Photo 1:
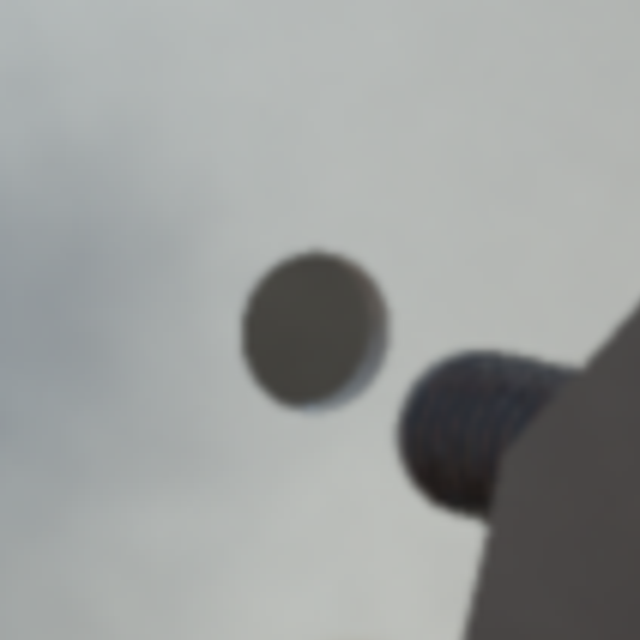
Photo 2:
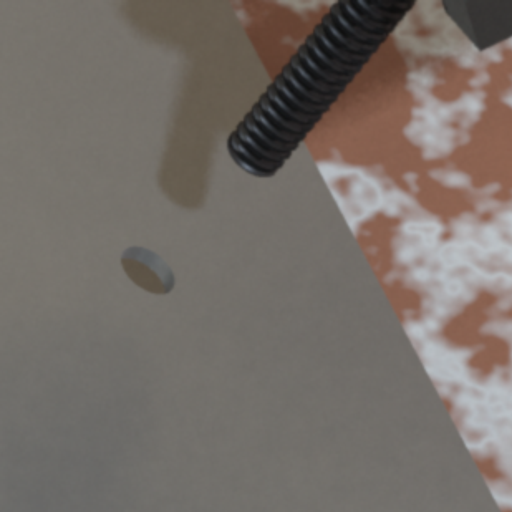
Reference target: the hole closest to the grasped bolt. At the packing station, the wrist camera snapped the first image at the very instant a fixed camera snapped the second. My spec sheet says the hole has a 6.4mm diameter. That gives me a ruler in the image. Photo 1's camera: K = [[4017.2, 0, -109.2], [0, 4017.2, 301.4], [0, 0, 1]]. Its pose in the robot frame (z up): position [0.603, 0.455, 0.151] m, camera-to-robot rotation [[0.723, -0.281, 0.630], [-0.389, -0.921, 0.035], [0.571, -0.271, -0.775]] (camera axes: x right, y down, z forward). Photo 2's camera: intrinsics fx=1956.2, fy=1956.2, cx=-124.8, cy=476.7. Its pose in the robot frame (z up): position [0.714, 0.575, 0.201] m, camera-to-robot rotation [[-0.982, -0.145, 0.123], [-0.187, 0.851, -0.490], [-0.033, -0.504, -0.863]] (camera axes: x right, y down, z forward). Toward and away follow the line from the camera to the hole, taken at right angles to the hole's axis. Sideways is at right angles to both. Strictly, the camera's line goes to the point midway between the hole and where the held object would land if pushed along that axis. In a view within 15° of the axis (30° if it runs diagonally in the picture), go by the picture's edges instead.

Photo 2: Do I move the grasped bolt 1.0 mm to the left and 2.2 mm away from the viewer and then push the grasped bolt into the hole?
Not yet. That move goes the wrong way. Shift the grasped bolt 1.0 mm to the left and 2.2 mm toward the viewer. Then slide it straight in.
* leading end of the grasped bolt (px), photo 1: (468, 431)
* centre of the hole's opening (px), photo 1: (315, 332)
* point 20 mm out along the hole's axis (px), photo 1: (543, 378)
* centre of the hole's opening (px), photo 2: (147, 270)
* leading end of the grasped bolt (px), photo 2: (250, 156)
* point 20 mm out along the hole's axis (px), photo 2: (255, 134)
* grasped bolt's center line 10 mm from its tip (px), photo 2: (309, 83)
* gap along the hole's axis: 16.4 mm
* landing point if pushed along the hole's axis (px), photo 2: (163, 265)
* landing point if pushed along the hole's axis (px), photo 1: (288, 388)
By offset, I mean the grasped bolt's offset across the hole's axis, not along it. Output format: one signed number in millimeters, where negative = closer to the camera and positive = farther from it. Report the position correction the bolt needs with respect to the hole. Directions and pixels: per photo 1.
0.6
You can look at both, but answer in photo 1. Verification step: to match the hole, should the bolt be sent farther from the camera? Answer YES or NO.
YES
